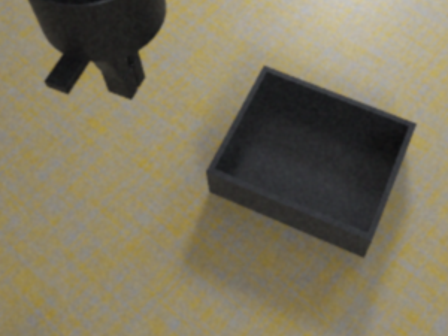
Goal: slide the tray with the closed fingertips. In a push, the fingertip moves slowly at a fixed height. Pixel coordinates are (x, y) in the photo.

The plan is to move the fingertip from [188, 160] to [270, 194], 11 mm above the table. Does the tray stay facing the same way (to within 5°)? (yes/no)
no

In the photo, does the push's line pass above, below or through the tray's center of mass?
Below it

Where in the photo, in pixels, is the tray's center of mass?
[311, 161]

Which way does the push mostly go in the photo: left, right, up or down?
right
